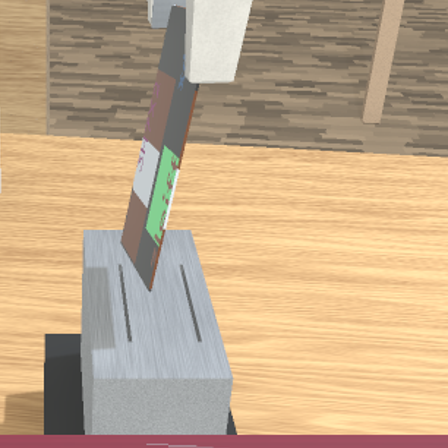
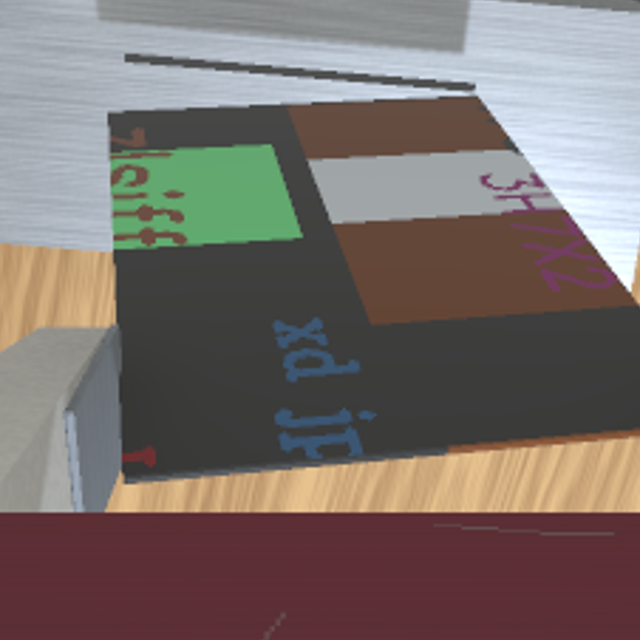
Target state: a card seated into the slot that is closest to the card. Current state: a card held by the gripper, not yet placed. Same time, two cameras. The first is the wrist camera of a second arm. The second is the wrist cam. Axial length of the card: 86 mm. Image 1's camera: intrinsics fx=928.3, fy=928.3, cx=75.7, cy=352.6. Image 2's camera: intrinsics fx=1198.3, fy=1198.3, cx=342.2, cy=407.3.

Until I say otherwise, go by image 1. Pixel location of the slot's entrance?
[124, 300]

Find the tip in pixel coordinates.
[134, 265]

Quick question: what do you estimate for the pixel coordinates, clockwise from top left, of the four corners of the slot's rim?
[118, 265], [121, 265], [131, 340], [127, 340]

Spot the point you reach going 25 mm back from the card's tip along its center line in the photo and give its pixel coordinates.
[149, 196]

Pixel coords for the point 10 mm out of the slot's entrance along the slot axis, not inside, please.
[125, 275]

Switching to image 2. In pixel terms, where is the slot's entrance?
[300, 72]

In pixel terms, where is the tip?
[296, 105]

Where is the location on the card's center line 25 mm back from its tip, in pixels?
[324, 174]

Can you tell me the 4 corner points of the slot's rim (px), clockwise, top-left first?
[130, 53], [469, 82], [468, 91], [130, 62]

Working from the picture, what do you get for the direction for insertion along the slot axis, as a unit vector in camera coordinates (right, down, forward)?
[0.00, -0.39, 0.92]

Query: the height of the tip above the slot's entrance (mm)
13.9

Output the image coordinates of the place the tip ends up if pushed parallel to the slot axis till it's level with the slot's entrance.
[299, 91]

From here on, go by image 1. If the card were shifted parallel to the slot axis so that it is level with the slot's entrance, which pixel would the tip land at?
[132, 300]

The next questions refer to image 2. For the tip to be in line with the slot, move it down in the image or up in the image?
Up

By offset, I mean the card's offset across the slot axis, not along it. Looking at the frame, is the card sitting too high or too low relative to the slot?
Too low

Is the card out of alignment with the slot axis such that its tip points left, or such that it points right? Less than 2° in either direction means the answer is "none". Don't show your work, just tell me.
Left

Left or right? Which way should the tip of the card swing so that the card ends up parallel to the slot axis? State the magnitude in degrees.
10° right

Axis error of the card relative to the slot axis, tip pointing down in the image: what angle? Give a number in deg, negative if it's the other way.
-11
